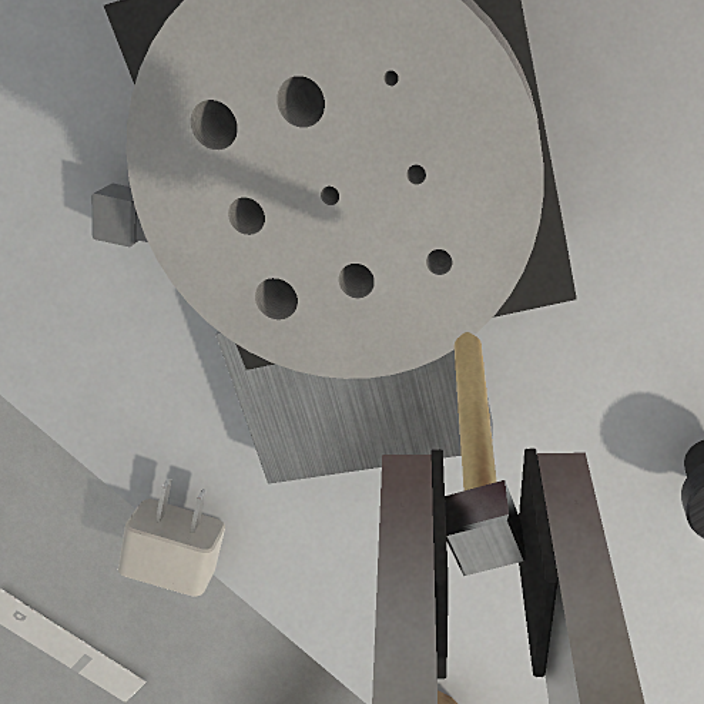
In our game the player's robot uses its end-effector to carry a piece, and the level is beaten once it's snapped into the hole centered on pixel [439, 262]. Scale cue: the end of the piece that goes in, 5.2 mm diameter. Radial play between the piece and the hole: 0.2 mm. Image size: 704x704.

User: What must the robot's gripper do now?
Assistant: Tilt the piece's rear end 8° left and 9° towards the camera, pivoting on its tip. Shift the piece 8 mm left and 4 mm towards the camera. Then slide it straight in.
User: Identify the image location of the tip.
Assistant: [467, 337]
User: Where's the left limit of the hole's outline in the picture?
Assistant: [426, 259]
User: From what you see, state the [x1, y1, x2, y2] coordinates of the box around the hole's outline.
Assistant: [426, 249, 452, 274]
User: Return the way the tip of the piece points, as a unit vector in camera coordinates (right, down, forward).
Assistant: [-0.04, -0.64, 0.76]
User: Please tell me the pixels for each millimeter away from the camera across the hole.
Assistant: 4.5
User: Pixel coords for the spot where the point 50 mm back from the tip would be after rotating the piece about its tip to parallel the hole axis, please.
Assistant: [449, 468]
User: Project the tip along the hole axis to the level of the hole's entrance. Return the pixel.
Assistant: [473, 288]
